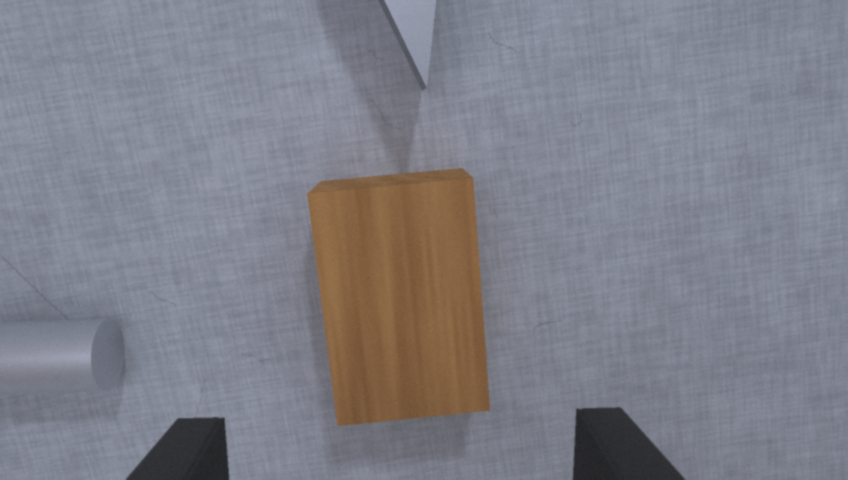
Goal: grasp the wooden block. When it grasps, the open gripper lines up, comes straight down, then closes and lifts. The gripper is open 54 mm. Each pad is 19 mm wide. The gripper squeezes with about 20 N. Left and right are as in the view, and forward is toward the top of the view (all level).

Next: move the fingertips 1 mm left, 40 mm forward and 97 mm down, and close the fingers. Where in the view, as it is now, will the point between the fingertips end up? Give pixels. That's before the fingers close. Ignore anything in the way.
(397, 161)

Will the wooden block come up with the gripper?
Yes
